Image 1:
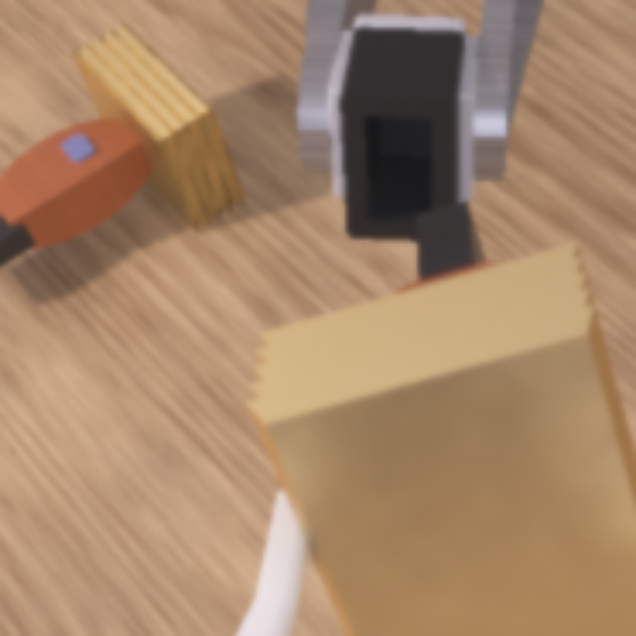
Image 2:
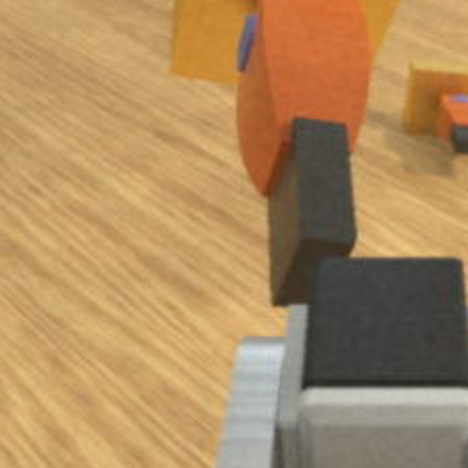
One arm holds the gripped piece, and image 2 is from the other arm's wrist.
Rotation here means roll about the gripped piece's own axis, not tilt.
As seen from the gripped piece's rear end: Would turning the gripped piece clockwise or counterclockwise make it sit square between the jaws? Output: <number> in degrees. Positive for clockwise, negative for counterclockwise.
18
